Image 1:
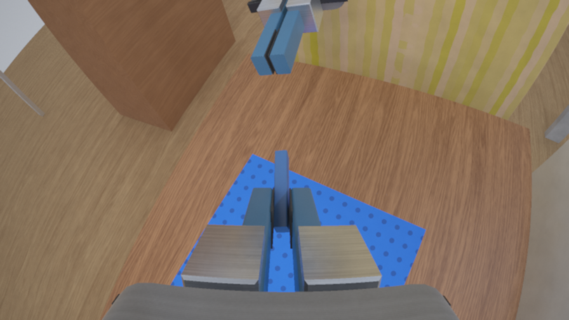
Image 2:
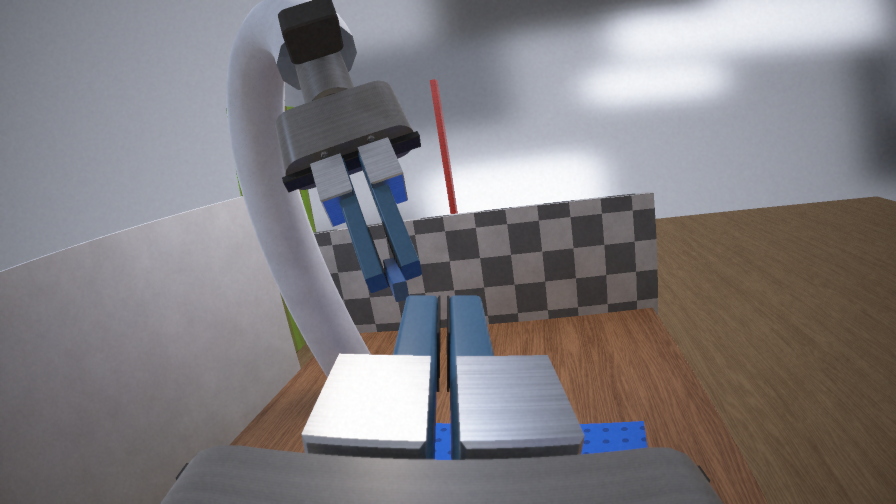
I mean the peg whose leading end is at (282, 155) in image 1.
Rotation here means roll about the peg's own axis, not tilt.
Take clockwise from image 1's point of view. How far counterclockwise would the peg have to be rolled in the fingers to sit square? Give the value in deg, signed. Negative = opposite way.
-9
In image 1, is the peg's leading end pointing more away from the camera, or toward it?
Away
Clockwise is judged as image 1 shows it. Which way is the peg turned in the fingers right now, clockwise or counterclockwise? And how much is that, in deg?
Counterclockwise, 9°
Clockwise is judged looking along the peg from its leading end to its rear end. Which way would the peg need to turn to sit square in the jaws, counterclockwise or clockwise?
Counterclockwise
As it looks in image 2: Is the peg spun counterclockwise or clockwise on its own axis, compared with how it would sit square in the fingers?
Clockwise
